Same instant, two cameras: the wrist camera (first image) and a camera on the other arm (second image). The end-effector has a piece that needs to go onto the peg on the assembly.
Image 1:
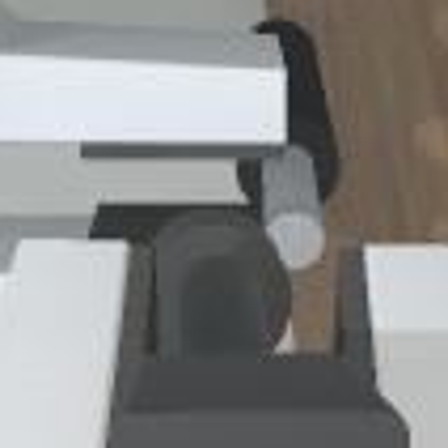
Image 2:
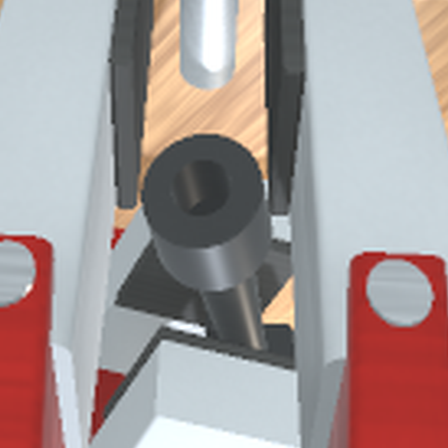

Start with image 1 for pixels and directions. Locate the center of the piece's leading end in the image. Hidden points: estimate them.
(213, 277)
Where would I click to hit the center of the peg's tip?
(294, 240)
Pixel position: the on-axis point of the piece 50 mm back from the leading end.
(238, 422)
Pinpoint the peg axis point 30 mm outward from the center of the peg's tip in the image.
(303, 347)
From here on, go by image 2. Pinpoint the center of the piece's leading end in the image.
(201, 187)
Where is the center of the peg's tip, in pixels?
(207, 67)
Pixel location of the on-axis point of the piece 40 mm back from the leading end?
(241, 330)
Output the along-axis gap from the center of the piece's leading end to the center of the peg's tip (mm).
12 mm
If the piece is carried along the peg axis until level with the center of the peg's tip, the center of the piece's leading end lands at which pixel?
(203, 129)
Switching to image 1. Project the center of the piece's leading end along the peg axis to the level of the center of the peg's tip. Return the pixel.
(215, 241)
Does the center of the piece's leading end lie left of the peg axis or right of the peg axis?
Left
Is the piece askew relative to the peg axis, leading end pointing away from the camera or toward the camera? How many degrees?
Away, 10°
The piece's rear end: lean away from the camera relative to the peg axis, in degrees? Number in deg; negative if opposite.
-10
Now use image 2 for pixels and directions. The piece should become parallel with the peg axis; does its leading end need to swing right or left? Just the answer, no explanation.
Right
